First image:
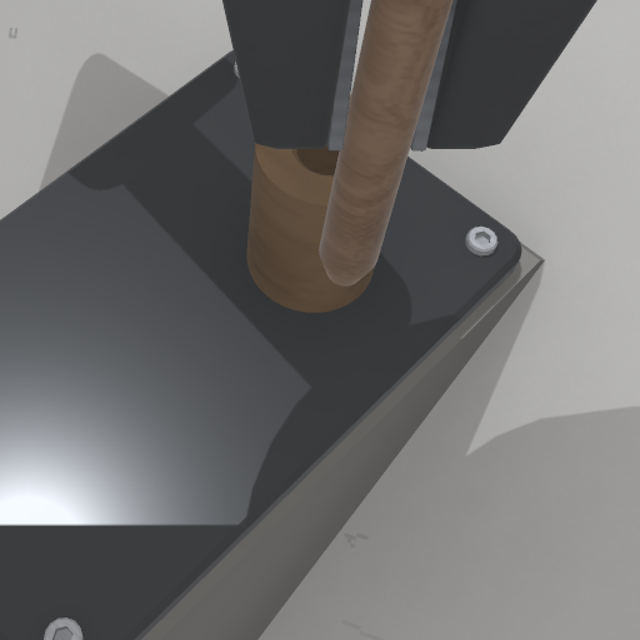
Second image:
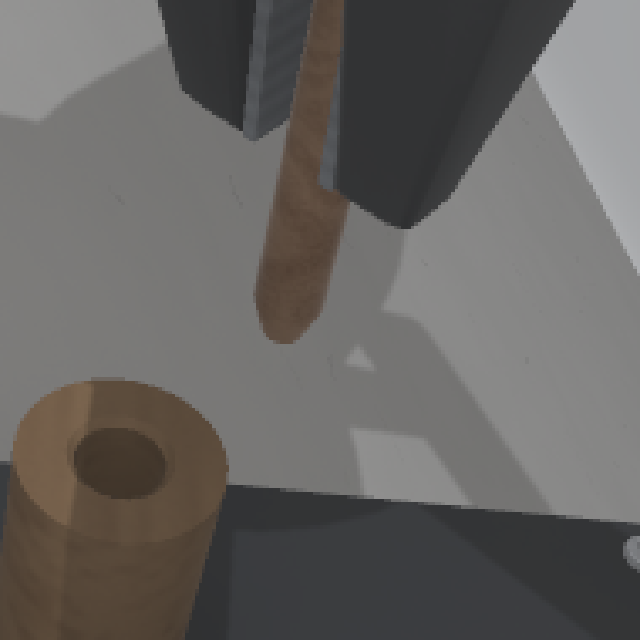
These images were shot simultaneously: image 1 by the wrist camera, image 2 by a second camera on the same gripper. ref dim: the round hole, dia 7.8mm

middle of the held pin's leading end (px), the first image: (343, 272)
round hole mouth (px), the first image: (328, 146)
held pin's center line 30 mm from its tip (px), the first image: (390, 83)
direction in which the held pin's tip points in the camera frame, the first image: [-0.03, 0.58, 0.81]
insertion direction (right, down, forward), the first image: [0.00, 0.56, 0.83]
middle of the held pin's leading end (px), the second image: (281, 329)
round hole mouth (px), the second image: (121, 456)
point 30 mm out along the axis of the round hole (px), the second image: (177, 166)
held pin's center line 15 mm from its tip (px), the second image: (312, 198)
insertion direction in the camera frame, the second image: [-0.11, 0.75, 0.65]
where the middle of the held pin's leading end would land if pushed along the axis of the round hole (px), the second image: (274, 353)
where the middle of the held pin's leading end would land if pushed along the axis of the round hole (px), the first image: (340, 286)
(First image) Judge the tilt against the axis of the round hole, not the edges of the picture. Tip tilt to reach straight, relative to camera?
2° away from the camera.
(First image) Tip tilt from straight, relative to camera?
2° toward the camera.
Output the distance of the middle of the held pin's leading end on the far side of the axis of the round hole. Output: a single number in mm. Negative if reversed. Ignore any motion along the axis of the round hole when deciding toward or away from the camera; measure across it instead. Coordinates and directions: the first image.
-19.7
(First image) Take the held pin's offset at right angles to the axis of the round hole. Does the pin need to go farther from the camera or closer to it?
Farther from the camera, by 19.7 mm.
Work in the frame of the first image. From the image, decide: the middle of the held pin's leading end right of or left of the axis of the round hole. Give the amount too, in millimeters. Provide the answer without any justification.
right, 4.4 mm
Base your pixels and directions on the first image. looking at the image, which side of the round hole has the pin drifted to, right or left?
right
